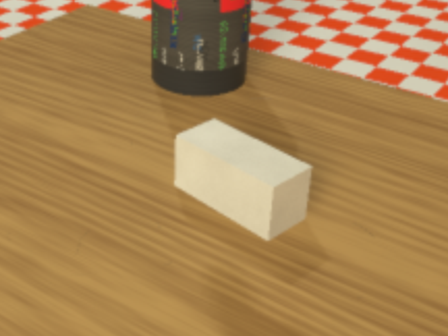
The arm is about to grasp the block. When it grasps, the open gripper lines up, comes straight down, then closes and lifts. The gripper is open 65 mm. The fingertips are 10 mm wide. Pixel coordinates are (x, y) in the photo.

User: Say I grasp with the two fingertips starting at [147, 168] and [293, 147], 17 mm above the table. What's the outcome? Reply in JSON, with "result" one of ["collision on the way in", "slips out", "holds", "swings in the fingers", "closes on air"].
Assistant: {"result": "holds"}
